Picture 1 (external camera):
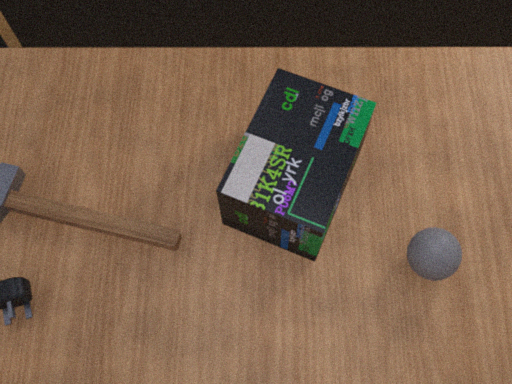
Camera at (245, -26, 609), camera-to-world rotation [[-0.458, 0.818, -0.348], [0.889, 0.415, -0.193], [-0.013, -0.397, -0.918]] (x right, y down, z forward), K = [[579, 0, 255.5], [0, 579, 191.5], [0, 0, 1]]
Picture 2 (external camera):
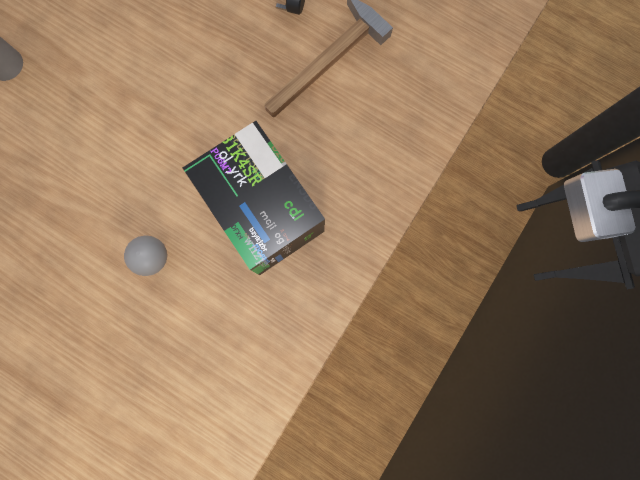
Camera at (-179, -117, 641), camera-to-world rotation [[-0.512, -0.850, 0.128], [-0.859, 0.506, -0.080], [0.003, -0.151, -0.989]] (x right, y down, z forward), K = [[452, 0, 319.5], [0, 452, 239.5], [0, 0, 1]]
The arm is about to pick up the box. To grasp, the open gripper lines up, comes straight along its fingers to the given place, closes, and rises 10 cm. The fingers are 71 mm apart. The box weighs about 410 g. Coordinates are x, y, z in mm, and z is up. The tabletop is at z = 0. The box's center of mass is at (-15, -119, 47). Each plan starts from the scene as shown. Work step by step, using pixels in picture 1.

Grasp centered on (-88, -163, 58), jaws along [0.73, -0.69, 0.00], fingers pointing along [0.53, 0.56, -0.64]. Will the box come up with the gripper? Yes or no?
Open fingertips: (259, 102) and (319, 83)
Their height above the table: 58 mm
Way in: clear.
The fingers overlap it by 18 mm from their tips.
They meet a corner or a slope.
That's too steep for friction to hold.
Answer: No

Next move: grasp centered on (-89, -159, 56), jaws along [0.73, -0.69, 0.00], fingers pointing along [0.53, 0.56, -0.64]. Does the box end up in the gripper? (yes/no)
Open fingertips: (263, 104) and (323, 85)
Their height above the table: 56 mm
Way in: clear.
The fingers overlap it by 22 mm from their tips.
They meet a corner or a slope.
That's too steep for friction to hold.
Answer: no
